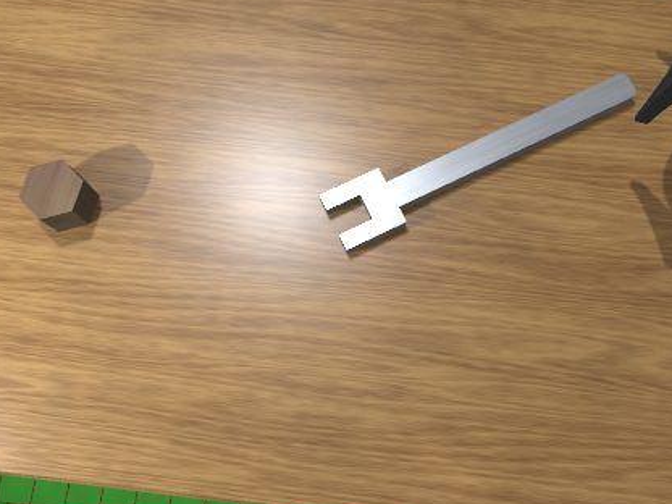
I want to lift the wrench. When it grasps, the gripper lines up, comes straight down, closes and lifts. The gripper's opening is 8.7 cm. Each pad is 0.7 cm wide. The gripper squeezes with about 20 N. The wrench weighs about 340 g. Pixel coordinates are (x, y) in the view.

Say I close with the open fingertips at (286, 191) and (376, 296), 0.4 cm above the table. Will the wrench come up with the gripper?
No.
